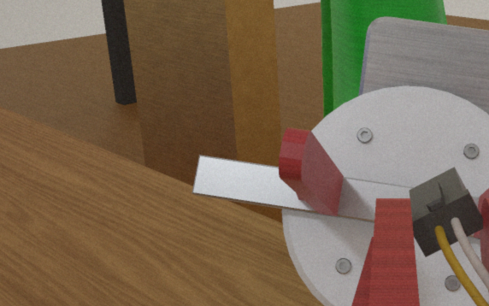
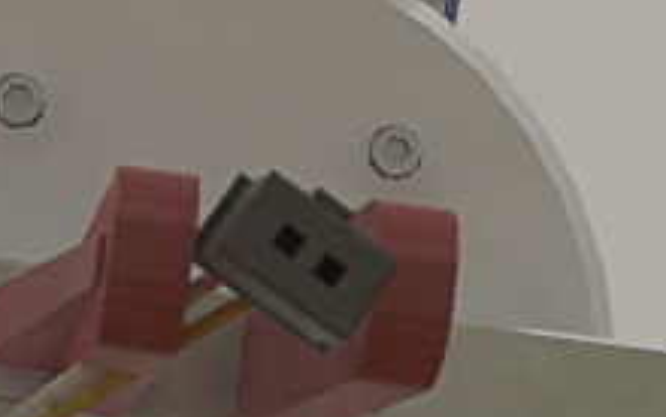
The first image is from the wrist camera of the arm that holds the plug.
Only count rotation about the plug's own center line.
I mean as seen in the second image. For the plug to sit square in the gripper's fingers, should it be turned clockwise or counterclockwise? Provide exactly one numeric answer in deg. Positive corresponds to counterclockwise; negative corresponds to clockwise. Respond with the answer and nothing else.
28
